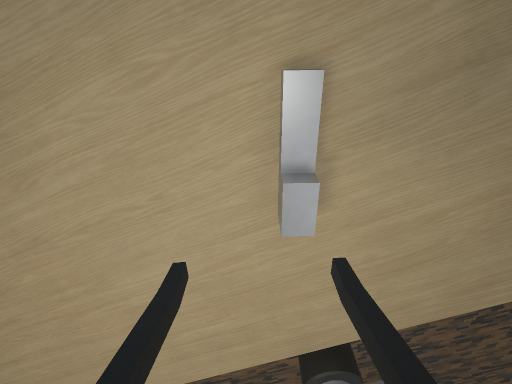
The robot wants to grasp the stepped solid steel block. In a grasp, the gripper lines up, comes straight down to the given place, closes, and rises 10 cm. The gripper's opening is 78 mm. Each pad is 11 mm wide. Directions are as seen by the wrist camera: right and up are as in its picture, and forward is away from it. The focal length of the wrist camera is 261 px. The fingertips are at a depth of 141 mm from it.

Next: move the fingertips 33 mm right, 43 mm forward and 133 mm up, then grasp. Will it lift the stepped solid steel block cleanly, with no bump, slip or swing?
No

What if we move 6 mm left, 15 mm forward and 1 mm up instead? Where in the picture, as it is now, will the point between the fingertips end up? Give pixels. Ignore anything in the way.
(249, 259)

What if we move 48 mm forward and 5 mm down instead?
(258, 255)
